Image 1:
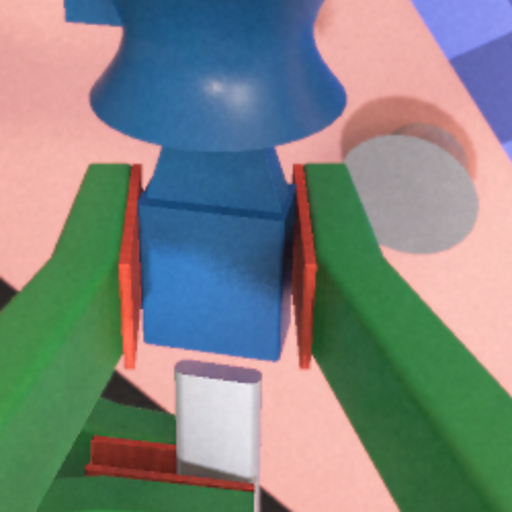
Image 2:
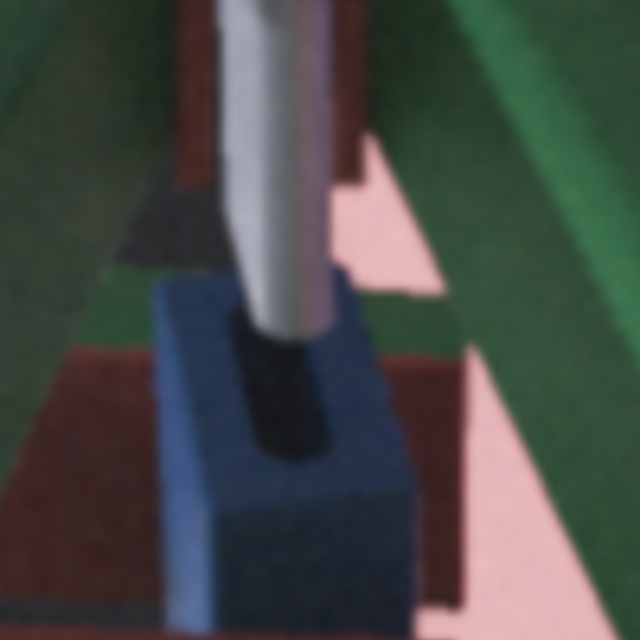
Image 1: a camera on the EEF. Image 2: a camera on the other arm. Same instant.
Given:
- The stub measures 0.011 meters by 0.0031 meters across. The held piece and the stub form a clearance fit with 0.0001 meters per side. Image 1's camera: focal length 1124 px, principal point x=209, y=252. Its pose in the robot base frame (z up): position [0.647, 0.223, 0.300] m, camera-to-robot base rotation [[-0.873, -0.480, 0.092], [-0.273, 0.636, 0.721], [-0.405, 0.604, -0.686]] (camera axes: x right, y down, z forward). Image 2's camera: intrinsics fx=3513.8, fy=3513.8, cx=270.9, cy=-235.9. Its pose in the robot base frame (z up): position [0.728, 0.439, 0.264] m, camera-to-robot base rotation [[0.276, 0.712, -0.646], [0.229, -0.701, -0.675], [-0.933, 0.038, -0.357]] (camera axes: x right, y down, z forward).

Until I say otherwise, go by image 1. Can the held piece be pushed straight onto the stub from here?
Yes. It's lined up and straight, so push it straight on.
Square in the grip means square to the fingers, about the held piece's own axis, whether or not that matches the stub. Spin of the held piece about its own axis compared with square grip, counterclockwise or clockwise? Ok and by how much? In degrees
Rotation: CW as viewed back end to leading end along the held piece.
Clockwise, 13°
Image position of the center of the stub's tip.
x=218, y=371
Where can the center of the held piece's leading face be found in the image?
x=217, y=333
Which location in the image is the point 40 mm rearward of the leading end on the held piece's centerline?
x=217, y=12
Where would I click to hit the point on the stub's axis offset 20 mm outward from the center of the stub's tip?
x=218, y=231
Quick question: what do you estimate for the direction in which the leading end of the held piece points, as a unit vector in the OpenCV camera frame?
[0.00, 0.84, 0.54]
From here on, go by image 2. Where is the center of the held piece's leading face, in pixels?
x=280, y=378
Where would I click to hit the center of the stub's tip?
x=279, y=258
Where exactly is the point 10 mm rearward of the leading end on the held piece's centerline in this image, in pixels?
x=284, y=574
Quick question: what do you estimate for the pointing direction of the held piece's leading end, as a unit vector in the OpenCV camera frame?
[-0.01, -0.90, -0.44]
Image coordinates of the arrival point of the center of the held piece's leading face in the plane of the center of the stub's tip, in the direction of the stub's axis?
x=278, y=259
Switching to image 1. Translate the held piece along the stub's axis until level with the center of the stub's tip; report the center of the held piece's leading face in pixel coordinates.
x=217, y=371
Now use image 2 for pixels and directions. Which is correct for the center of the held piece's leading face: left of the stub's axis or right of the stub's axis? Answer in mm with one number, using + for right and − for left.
0
